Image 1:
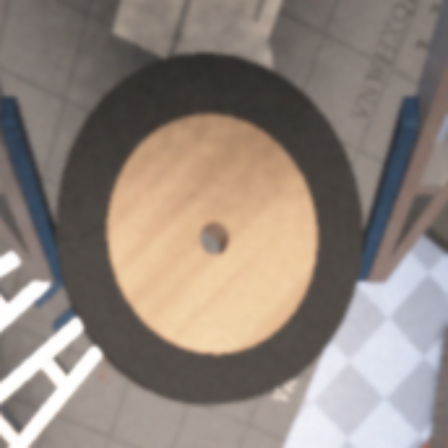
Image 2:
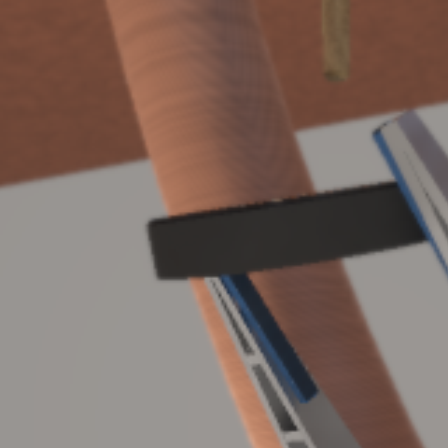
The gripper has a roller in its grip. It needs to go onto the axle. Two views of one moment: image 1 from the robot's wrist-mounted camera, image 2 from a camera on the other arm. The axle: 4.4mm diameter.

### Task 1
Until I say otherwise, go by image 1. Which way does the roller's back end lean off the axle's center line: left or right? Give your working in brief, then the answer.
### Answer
Leading end at (205, 249)
10 mm back along its center line: (215, 237)
If it were straight, that would be at (211, 254)
The difference has a component of 4.1 px right
At about 6.12 px/mm, that's 4.1 / 6.12 = 0.7 mm
Its back end leans asin(0.7 / 10) = 4° that way, so its leading end points left
=> right
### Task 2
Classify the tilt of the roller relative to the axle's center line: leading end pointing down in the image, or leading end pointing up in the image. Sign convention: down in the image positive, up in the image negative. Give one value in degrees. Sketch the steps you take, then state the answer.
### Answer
Leading end at (205, 249)
10 mm back along its center line: (215, 237)
If it were straight, that would be at (211, 254)
The difference has a component of 16.6 px up in the image
At about 7.0 px/mm, that's 16.6 / 7.0 = 2.4 mm
Its back end leans asin(2.4 / 10) = 14° that way, so its leading end points down in the image
=> +14
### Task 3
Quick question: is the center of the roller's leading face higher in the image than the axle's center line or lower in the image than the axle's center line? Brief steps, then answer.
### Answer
Leading end at (205, 249), axle at (183, 208)
Gap along the axis ≈ 18.9 mm
Pushed straight on, it lands at (196, 240)
Its miss has a component of 32.0 px down in the image
Scale that way ≈ 6.11 px/mm
Offset = 32.0 / 6.11 = 5.2 mm
=> lower
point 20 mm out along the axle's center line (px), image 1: (192, 214)
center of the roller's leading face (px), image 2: (302, 195)
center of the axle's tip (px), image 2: (336, 79)
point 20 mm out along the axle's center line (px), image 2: (336, 203)
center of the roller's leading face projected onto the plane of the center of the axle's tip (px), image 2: (301, 76)
